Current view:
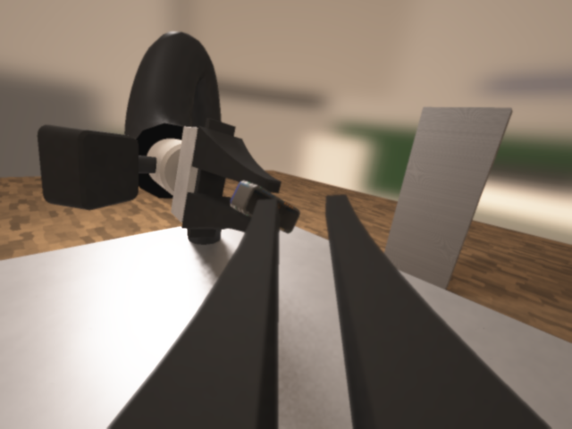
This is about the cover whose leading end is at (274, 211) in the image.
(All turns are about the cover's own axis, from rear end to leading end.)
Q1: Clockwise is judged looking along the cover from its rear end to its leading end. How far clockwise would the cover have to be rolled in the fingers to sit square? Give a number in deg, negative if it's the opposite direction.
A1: 17.6

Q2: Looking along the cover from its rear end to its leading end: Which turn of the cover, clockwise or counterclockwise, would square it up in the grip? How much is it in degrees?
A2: 17.6° clockwise
